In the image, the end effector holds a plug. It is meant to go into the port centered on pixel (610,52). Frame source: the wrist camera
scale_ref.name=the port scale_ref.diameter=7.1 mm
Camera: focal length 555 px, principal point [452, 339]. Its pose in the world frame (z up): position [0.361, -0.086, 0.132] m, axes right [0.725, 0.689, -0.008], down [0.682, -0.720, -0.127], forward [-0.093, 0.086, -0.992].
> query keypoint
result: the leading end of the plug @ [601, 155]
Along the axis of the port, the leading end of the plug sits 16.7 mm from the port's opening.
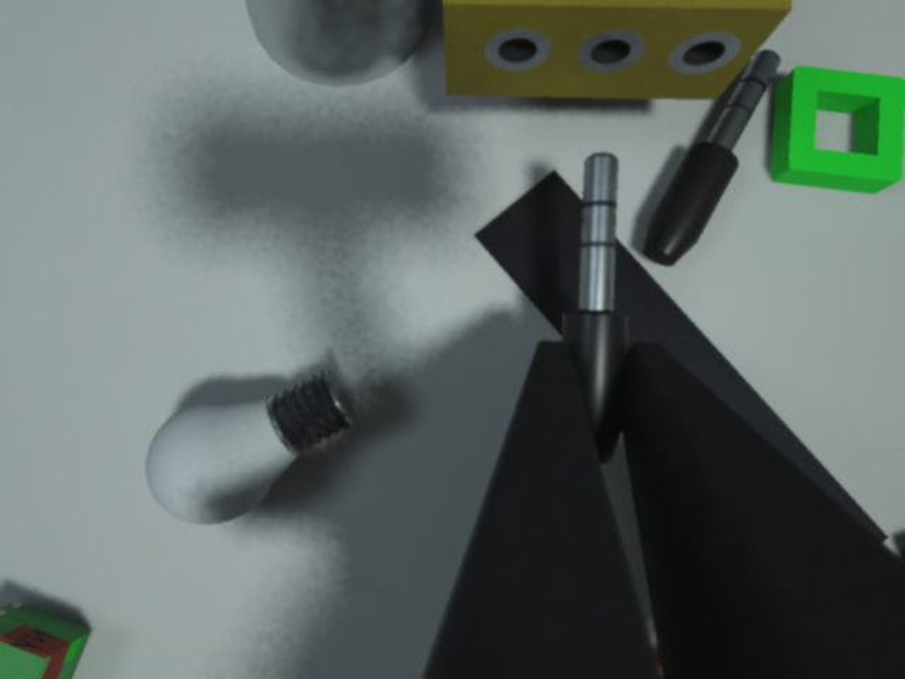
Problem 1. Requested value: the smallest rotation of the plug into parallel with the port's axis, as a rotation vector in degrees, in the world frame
[-7, -6, 0]

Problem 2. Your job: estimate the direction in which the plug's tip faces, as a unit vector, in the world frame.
[-0.66, 0.74, 0.16]

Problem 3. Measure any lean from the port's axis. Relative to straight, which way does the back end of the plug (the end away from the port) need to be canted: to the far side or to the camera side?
Camera side

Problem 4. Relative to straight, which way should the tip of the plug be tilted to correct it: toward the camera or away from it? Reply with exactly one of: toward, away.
away

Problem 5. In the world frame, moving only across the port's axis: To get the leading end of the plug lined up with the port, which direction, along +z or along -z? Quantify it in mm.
6 mm +z

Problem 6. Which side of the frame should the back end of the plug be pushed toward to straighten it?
Right

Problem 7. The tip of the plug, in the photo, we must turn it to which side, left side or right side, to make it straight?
left

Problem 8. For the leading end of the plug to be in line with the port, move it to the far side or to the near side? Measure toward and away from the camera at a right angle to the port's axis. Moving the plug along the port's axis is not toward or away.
near side

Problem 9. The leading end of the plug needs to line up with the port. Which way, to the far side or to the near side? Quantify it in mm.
6 mm to the near side

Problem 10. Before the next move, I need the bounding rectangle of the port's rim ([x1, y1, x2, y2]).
[590, 39, 630, 64]

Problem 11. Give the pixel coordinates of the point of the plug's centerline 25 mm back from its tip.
[596, 288]

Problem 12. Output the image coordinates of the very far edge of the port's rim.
[610, 63]

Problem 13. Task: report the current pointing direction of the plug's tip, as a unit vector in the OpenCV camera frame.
[0.03, -1.00, -0.04]

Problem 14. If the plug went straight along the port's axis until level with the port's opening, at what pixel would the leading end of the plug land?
[600, 73]
